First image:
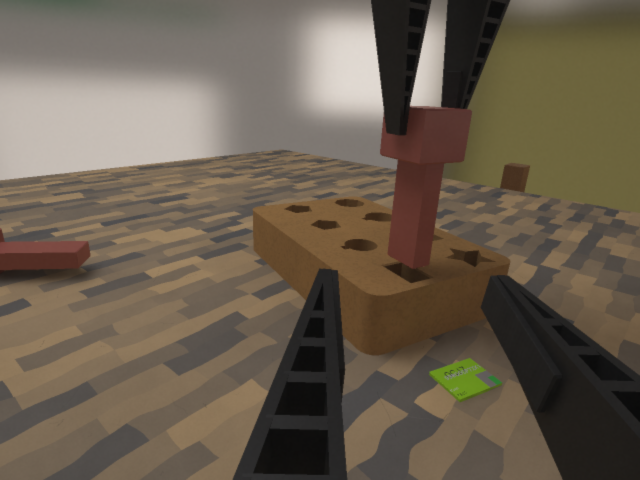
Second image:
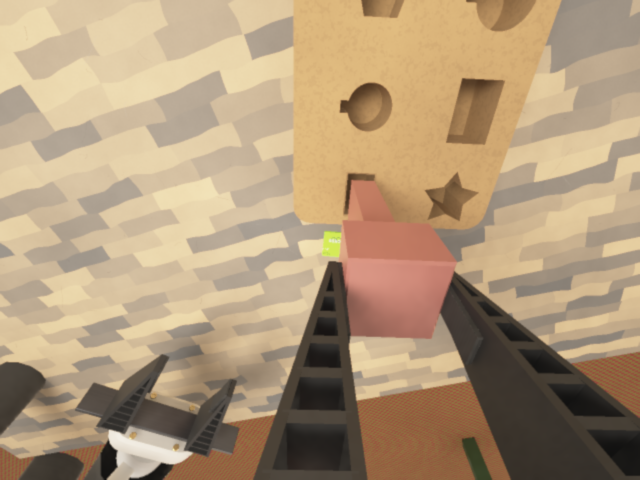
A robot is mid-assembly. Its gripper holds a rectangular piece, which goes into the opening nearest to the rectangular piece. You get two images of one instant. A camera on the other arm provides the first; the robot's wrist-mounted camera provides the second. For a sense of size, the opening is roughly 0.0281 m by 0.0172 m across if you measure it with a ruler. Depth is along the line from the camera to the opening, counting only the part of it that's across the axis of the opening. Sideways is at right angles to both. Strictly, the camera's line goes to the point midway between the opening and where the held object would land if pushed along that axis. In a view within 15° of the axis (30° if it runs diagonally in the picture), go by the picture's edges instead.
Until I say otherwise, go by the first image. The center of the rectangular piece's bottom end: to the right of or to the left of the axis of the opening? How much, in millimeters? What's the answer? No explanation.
0.2 mm left
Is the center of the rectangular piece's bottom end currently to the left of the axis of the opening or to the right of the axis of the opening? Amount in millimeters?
0.2 mm left
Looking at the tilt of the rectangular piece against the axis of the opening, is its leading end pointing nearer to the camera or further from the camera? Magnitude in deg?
0°
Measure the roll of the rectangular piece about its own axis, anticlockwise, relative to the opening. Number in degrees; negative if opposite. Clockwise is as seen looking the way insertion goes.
0
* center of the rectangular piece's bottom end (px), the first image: (407, 260)
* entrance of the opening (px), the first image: (406, 271)
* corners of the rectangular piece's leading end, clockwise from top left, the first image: (388, 255), (403, 252), (427, 265), (412, 269)
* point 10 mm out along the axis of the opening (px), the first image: (408, 257)
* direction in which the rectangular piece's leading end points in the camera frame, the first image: [-0.04, 0.94, 0.35]
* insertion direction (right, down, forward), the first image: [-0.04, 0.94, 0.35]
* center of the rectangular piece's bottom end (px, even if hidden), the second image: (360, 199)
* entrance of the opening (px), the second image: (359, 195)
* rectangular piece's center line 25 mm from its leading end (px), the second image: (366, 216)
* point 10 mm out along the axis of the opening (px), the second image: (361, 201)
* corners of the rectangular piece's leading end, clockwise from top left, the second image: (352, 180), (373, 181), (368, 216), (348, 216)
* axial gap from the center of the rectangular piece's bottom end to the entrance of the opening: 7.6 mm
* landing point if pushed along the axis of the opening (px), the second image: (359, 195)
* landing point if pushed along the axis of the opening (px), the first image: (406, 270)
